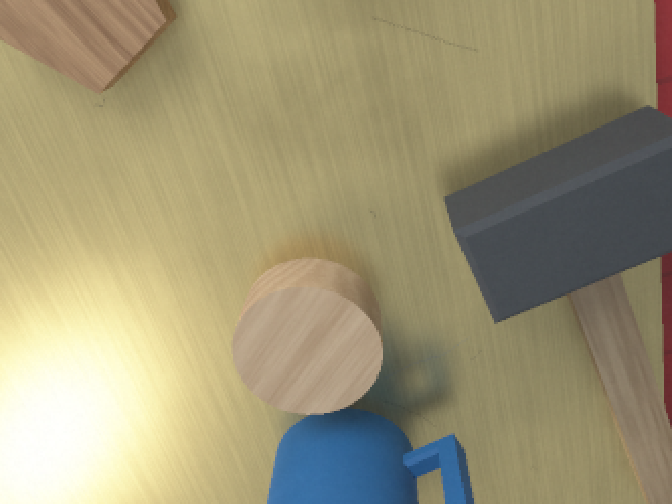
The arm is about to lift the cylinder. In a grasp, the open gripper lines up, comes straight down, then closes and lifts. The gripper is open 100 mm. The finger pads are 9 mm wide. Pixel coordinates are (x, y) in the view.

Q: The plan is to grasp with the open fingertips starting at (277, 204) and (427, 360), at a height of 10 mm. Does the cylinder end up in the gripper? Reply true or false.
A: false
